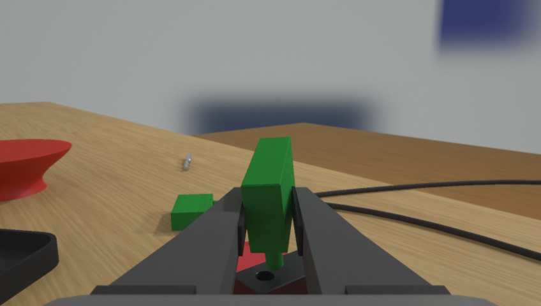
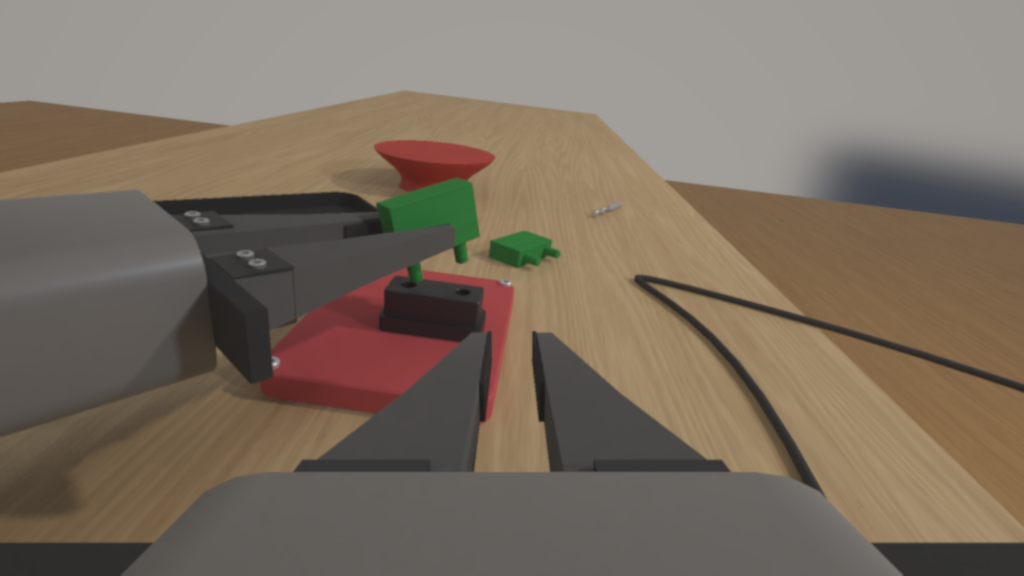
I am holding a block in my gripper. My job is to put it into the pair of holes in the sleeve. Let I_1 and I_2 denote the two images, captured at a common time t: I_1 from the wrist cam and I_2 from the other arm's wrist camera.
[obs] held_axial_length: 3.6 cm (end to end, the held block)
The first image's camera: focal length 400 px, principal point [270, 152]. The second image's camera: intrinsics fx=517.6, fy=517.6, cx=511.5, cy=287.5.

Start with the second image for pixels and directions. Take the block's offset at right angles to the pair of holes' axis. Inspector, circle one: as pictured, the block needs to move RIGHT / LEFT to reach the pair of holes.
Left
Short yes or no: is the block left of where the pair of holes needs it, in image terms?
No
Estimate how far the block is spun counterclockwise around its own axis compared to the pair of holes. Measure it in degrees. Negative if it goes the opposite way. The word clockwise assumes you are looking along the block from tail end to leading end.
43.6
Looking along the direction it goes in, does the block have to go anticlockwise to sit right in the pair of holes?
No
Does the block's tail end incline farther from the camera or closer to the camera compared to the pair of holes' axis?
Closer
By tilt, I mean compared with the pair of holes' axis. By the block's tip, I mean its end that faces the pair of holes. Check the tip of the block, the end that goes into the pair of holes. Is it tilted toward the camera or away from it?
Away from it
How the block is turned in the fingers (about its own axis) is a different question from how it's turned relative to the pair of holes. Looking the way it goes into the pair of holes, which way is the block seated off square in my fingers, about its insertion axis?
Clockwise
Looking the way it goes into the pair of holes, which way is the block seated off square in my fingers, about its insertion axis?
Clockwise
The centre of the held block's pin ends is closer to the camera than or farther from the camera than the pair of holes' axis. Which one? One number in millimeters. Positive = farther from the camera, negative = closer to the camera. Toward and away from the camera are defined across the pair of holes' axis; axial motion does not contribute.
7
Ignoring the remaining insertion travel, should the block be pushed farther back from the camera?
No.
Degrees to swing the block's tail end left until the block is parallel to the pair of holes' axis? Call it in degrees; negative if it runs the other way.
-12.7
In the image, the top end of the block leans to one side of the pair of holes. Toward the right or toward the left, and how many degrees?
Toward the left, 12.7°
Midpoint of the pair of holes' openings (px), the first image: [290, 265]
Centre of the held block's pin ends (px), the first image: [278, 245]
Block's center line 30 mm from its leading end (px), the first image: [270, 173]
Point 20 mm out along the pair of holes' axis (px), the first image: [291, 213]
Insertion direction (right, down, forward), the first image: [0.00, 0.98, 0.20]
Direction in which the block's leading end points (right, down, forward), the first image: [0.10, 0.91, 0.39]
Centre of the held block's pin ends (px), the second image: [440, 270]
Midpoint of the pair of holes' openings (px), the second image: [435, 288]
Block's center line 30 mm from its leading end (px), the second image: [427, 206]
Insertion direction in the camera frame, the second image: [-0.11, 0.91, 0.40]
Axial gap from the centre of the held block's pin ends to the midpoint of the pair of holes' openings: 6 mm
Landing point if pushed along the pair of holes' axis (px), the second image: [439, 282]
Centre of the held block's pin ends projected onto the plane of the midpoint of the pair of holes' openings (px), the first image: [278, 258]
